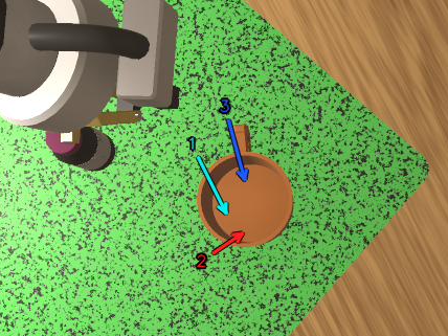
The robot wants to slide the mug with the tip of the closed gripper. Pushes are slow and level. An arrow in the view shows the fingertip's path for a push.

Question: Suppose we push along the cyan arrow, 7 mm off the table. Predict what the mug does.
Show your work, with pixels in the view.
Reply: The push goes from (198, 157) to (225, 212).
In the view, it goes mostly down.
The center of mass is at (248, 196).
The push's line passes left of the center of mass.
Pushing down, left of the center of mass, turns it counterclockwise.
Answer: It slides, and turns counterclockwise by about 35° (seen from above).
